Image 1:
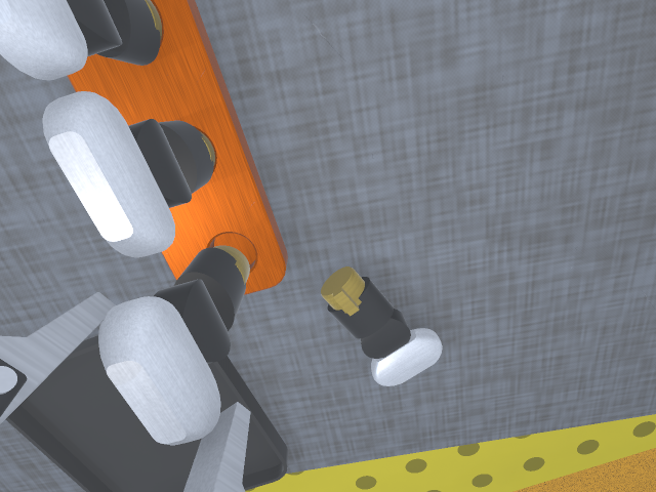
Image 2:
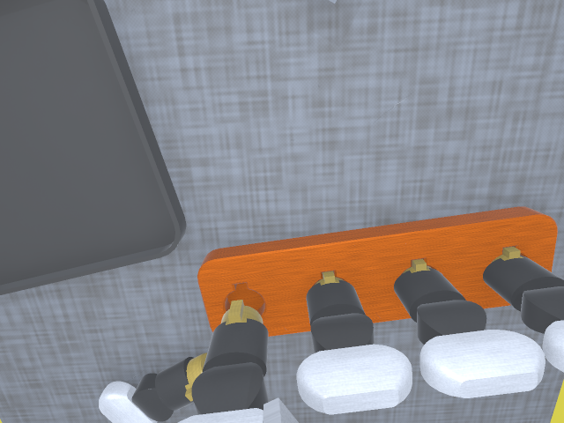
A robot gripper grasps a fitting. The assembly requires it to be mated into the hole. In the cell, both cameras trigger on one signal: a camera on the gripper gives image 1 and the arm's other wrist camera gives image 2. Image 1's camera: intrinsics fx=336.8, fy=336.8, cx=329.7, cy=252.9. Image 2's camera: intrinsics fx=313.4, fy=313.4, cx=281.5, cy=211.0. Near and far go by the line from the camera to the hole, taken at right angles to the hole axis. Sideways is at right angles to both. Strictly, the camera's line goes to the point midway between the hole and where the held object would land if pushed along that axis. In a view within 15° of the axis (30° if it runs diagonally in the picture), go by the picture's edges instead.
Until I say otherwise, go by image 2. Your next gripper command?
It's lined up and straight, so slide it straight in.
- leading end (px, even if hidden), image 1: (225, 266)
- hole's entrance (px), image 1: (232, 255)
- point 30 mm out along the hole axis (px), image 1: (214, 287)
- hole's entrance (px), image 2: (244, 307)
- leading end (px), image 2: (242, 321)
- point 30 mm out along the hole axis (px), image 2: (238, 347)
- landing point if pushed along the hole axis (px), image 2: (244, 307)
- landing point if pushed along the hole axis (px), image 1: (232, 255)
